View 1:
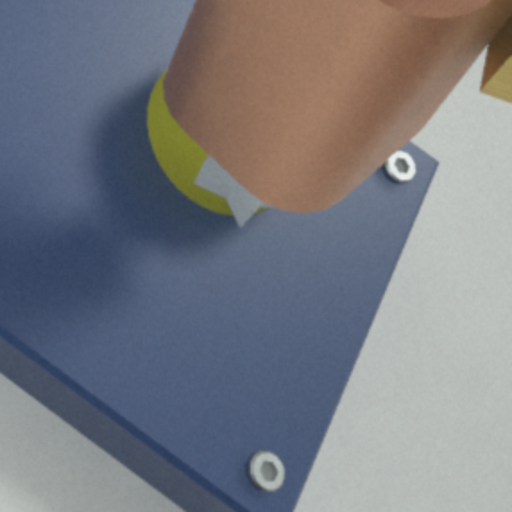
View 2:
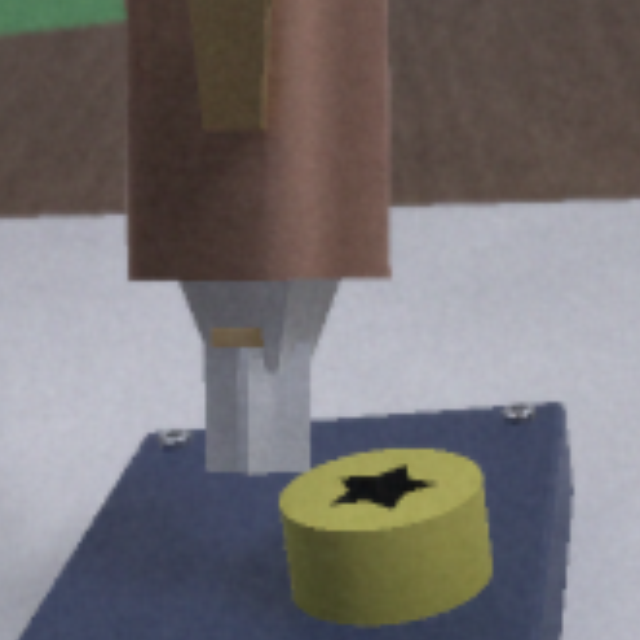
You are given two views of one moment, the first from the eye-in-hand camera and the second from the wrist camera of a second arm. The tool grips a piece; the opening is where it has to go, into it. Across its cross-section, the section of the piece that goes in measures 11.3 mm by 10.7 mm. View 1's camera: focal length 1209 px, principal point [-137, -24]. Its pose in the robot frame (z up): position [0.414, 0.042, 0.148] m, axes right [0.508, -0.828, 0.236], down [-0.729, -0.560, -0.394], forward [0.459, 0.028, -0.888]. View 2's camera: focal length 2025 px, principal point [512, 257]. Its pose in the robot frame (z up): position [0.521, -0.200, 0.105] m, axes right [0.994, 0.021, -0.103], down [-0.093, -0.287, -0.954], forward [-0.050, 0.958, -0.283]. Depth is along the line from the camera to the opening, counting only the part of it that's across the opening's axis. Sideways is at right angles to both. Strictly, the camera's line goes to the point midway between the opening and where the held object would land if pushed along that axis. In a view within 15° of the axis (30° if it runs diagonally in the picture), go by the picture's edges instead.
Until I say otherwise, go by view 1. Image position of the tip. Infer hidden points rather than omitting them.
[244, 183]
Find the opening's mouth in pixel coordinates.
[268, 108]
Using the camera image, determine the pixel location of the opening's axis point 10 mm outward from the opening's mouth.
[315, 81]
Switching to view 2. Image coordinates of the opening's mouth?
[380, 487]
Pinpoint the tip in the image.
[262, 470]
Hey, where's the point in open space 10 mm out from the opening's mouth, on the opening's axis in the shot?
[369, 398]
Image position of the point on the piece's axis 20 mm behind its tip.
[260, 278]
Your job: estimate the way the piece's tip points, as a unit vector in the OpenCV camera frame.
[0.01, 1.00, -0.01]
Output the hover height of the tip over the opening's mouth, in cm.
0.31 cm
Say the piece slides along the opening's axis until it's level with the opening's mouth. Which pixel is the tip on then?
[266, 497]
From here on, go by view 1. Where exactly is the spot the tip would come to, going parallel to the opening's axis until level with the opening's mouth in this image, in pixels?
[230, 189]
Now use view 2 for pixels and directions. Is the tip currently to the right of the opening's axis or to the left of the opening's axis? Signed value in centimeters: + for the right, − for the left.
-1.20
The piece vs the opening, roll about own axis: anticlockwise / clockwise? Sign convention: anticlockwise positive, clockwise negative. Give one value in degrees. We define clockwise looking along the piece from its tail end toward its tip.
-20
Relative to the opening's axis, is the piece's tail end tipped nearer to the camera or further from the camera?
further
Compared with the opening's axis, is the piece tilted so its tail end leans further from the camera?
yes
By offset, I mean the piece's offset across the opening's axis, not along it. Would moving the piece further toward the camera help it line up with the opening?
Yes
